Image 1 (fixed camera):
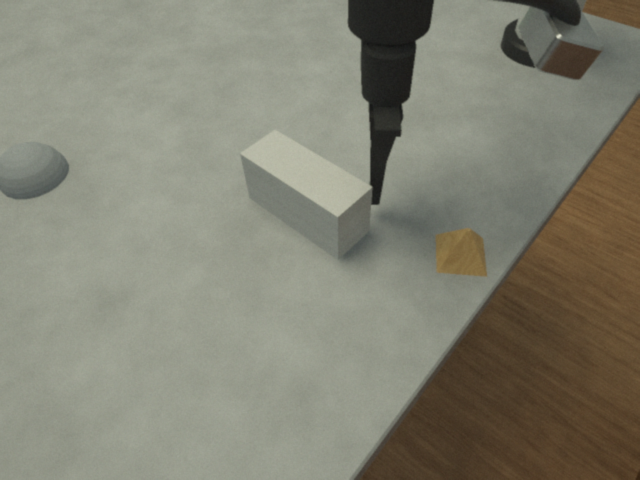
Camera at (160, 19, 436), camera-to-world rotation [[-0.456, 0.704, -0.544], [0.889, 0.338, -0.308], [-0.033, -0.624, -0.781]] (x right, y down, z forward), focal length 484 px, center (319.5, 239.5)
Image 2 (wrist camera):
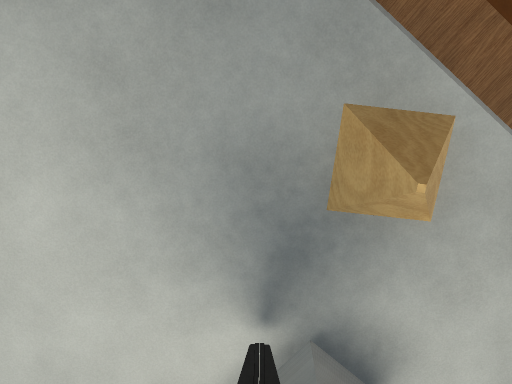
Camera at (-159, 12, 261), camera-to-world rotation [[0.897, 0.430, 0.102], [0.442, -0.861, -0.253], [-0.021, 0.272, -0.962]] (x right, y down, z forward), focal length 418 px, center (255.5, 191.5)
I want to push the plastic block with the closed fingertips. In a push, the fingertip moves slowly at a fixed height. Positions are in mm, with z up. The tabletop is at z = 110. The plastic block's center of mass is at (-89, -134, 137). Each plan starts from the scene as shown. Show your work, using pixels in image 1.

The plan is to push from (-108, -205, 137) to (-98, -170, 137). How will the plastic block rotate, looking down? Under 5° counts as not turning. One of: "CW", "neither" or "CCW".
Center of mass: (305, 193)
Path: (247, 156) to (274, 174)
The line of the push goes through the center of mass.
That leaves almost no lever to turn it.
Answer: neither

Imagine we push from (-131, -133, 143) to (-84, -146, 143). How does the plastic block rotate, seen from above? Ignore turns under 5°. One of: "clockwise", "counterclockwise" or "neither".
Center of mass: (305, 193)
Path: (327, 157) to (289, 187)
Looking along the push, its line passes 11 mm right of the center of mass.
Pushing on the right turns it counterclockwise.
Answer: counterclockwise

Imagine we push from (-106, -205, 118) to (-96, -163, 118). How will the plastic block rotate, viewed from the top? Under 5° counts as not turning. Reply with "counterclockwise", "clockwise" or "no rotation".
Center of mass: (305, 193)
Path: (249, 172) to (282, 192)
The line of the push goes through the center of mass.
That leaves almost no lever to turn it.
Answer: no rotation

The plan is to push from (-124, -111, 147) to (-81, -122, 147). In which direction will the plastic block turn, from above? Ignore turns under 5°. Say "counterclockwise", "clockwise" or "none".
Center of mass: (305, 193)
Path: (347, 166) to (312, 194)
Looking along the push, its line passes 13 mm left of the center of mass.
Pushing on the left turns it clockwise.
Answer: clockwise

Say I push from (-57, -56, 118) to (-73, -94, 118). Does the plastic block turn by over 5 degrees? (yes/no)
Center of mass: (305, 193)
Path: (373, 265) to (338, 235)
The line of the push goes through the center of mass.
That leaves almost no lever to turn it.
Answer: no
